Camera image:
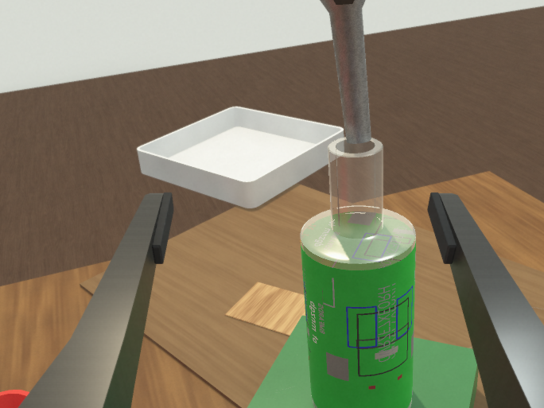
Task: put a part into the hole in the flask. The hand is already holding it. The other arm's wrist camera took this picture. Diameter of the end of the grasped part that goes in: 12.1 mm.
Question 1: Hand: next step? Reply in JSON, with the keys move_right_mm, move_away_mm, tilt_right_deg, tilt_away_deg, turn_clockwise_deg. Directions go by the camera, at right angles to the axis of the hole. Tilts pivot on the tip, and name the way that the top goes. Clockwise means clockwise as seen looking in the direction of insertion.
{"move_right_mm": -1.5, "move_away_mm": -3.5, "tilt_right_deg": 4, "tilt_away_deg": -7, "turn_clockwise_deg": 0}
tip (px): (358, 140)
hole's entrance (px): (355, 145)
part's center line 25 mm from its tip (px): (352, 76)
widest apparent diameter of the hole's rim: 39 px
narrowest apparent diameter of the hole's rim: 15 px
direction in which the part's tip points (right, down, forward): [0.14, 0.94, 0.32]
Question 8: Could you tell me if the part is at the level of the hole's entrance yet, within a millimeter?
yes
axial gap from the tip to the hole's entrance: 0.8 mm
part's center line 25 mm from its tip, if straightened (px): (357, 78)
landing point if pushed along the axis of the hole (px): (359, 142)
